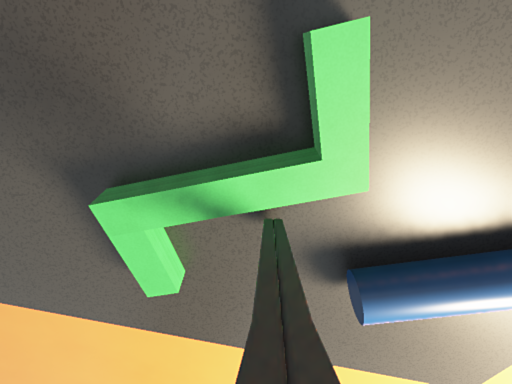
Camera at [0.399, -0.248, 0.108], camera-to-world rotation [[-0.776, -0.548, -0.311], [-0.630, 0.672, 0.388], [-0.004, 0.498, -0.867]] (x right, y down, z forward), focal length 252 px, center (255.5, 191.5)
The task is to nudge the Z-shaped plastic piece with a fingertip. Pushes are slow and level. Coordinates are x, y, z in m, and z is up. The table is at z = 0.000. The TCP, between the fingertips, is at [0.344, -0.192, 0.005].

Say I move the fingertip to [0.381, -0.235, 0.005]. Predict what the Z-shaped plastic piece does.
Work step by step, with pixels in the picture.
The push goes from [272, 225] to [270, 110].
In the picture, it goes mostly up.
The center of mass is at [227, 189].
The push's line passes right of the center of mass.
Pushing up, right of the center of mass, turns it counterclockwise.
Answer: It slides, and turns counterclockwise by about 25° (seen from above).

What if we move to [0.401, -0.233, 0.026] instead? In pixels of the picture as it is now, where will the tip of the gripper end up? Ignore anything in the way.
[223, 87]

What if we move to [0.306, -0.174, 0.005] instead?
[301, 276]
